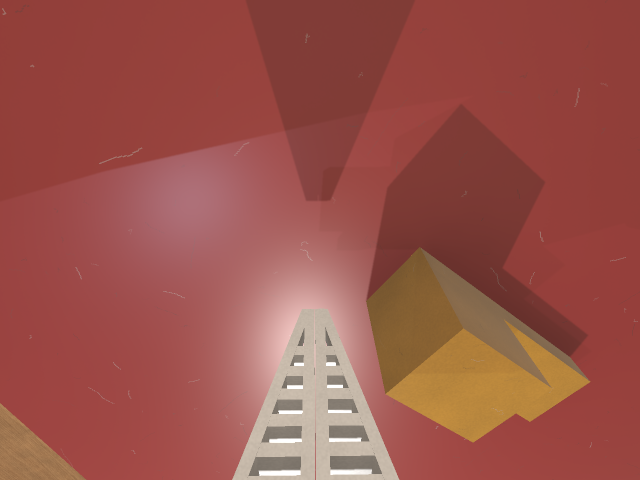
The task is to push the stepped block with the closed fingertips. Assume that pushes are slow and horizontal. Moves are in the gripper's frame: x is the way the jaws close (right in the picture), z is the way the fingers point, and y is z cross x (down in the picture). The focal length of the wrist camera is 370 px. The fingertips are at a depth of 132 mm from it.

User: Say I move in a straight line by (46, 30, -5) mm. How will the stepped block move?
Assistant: It slides, and turns counterclockwise by about 15° (seen from above).

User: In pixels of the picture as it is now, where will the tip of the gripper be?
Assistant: (430, 374)

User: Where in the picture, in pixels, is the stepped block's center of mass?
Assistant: (467, 346)

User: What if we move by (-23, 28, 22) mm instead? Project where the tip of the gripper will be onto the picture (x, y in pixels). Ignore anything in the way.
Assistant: (263, 320)

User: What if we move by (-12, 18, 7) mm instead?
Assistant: (285, 332)

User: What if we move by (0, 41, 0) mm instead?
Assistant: (315, 381)

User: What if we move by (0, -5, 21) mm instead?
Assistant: (314, 266)
